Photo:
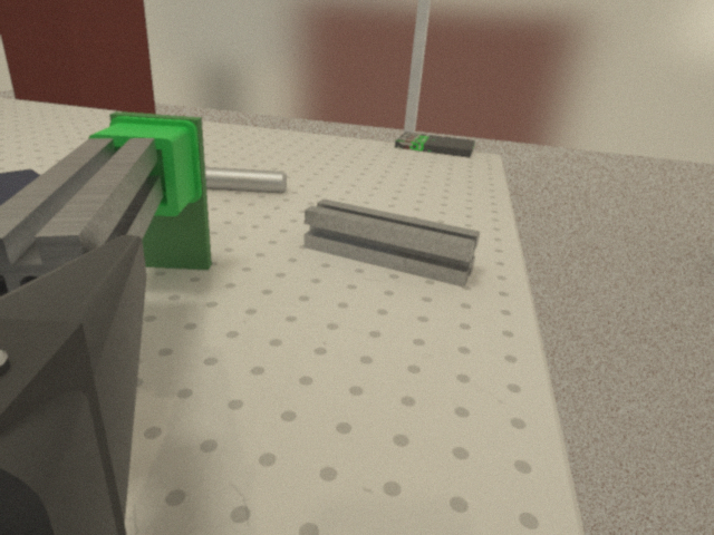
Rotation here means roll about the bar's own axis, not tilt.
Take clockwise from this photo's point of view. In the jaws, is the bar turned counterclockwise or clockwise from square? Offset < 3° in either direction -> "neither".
neither
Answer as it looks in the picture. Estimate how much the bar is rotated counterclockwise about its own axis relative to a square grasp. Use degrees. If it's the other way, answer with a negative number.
2
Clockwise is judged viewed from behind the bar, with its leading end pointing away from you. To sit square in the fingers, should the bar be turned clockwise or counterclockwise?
clockwise
